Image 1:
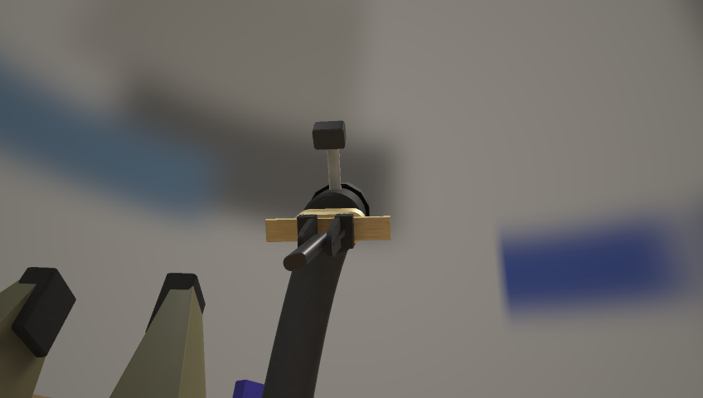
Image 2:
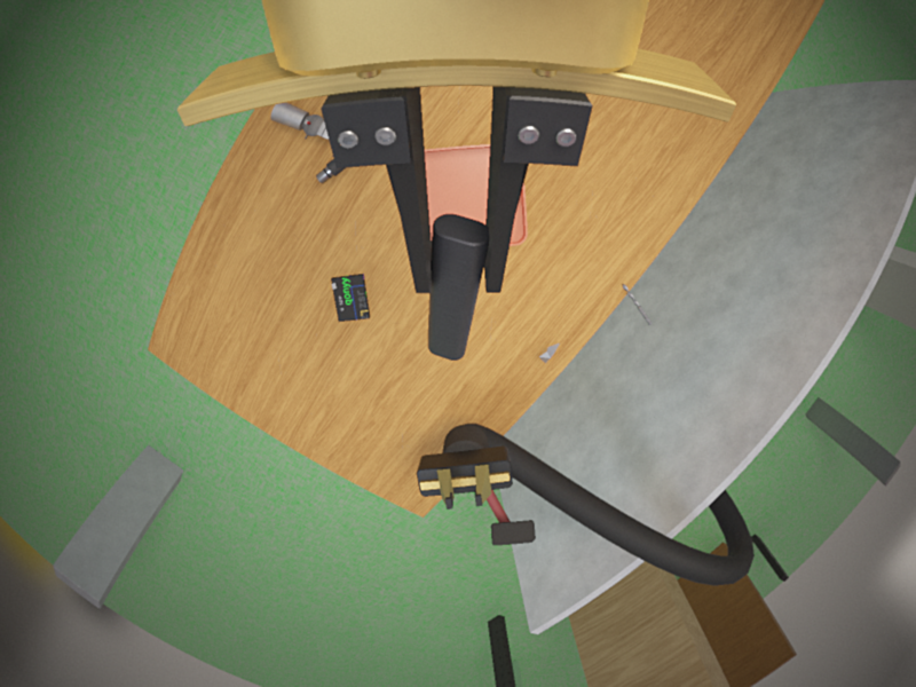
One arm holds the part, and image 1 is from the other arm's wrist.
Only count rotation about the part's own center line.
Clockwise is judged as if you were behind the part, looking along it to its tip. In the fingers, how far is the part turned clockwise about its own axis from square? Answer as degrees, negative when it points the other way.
+19

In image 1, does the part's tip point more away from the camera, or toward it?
Toward

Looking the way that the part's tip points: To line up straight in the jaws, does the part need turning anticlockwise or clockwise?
Anticlockwise

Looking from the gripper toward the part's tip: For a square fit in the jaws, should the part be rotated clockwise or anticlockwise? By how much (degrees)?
19° anticlockwise
